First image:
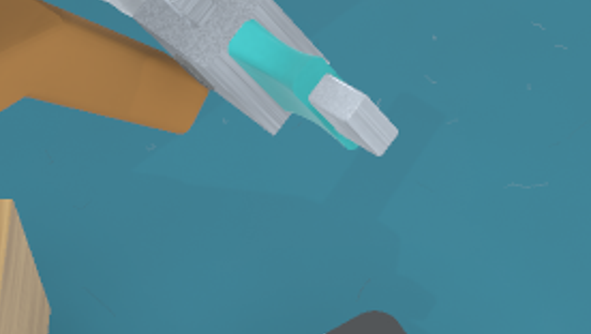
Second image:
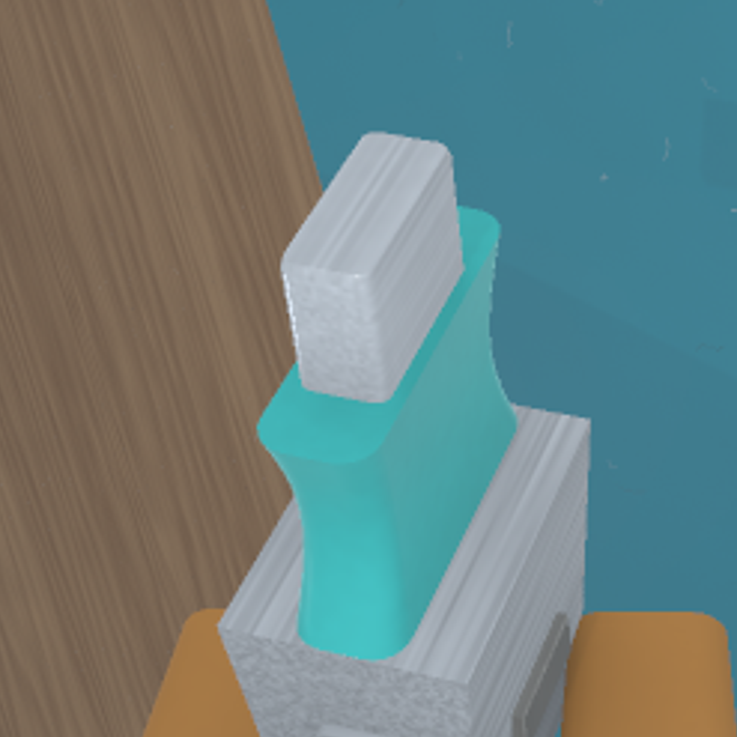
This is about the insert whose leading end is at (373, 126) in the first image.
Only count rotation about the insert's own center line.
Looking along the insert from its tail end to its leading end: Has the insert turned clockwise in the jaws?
no

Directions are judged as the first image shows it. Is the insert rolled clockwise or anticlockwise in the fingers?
clockwise

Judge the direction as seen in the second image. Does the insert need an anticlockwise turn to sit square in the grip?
yes
